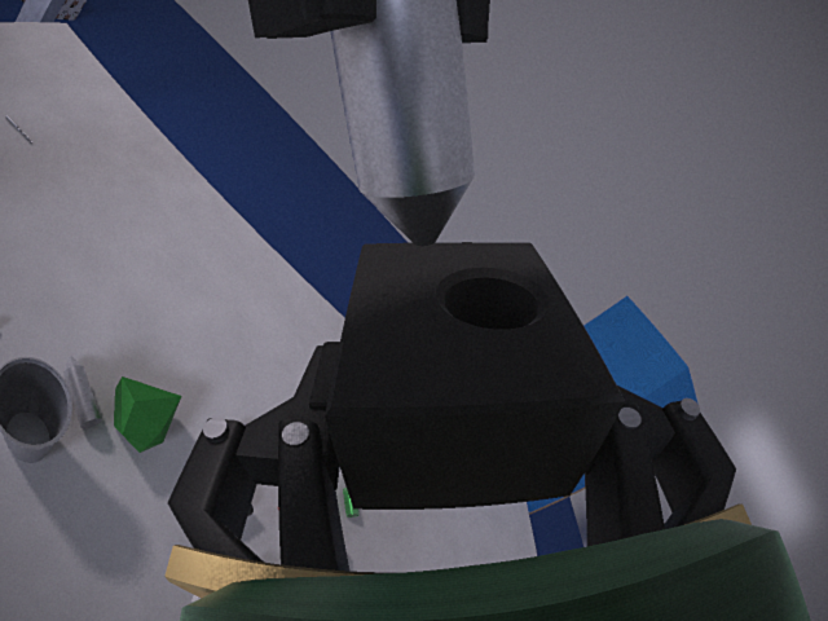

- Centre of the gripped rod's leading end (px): [424, 241]
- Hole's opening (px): [492, 294]
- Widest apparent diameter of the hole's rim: 96 px
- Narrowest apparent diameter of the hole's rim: 51 px
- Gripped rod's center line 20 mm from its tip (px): [408, 118]
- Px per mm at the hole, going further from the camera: 2.9
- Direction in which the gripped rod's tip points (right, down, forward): [0.13, 0.81, 0.57]
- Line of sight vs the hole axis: 58°
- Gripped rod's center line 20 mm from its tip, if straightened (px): [424, 117]
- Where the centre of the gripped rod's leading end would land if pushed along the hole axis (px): [424, 300]
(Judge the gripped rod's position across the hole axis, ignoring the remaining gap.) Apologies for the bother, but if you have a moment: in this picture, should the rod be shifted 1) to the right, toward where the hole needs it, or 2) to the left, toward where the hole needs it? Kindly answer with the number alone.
1
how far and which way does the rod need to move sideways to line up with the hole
12 mm right
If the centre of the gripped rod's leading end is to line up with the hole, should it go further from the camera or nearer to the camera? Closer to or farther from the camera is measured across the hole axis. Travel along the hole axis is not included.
Further
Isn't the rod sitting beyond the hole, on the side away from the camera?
No
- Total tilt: 7°
